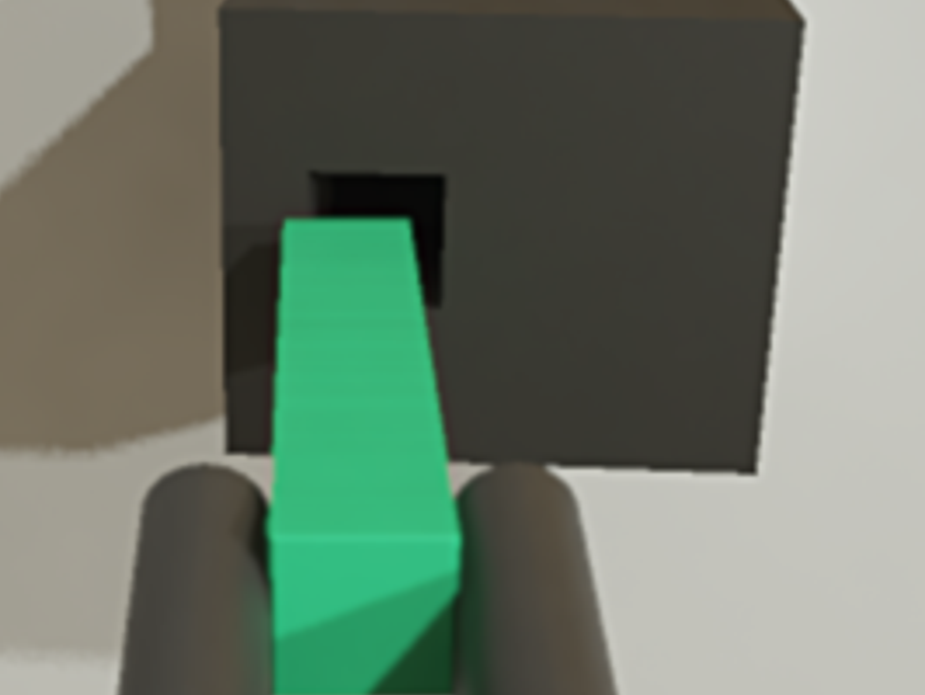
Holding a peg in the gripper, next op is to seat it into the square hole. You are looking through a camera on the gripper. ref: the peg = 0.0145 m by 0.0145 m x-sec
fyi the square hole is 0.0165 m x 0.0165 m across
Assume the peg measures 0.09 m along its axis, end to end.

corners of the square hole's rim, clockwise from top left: (307, 170), (446, 174), (442, 309), (306, 304)

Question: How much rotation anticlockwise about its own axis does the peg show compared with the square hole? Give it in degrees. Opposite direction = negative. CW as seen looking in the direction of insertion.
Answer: 0
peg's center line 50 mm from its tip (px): (353, 433)
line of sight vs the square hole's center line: 16 degrees

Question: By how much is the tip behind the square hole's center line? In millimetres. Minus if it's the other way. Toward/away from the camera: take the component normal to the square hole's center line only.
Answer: 4.4

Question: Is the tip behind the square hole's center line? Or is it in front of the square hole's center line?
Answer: behind
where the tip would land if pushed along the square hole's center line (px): (348, 270)
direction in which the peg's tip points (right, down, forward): [0.00, -0.42, 0.91]
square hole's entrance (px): (375, 240)

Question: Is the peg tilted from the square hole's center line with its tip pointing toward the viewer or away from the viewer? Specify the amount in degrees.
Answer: away, 1 degree
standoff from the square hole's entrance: 3.8 mm

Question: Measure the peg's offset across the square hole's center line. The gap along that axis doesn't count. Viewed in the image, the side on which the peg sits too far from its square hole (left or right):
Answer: Left

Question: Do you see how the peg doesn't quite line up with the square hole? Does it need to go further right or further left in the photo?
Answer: It needs to go further right.
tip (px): (345, 279)
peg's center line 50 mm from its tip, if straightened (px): (307, 433)
